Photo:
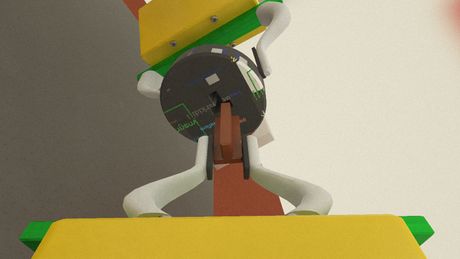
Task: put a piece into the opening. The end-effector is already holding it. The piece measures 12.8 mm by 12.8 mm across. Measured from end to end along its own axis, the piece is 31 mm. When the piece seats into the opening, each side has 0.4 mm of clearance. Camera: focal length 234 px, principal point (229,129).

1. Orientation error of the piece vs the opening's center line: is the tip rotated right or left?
left
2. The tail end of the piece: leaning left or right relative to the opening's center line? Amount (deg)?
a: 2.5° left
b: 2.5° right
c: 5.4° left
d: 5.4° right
d
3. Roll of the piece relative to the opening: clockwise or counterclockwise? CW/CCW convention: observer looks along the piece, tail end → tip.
clockwise
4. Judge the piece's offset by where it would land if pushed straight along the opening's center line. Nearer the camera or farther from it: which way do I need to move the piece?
Farther from it.
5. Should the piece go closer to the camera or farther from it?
Farther
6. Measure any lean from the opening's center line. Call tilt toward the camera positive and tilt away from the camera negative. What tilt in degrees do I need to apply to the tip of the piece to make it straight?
-2.8°
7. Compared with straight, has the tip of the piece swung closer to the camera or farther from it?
closer
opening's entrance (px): (217,102)
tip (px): (226,112)
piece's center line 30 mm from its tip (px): (226,153)
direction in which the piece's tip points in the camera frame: [-0.01, -0.64, 0.76]
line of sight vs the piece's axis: 35.9°
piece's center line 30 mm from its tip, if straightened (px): (221,149)
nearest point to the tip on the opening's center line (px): (214,118)
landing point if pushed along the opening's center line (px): (229,95)
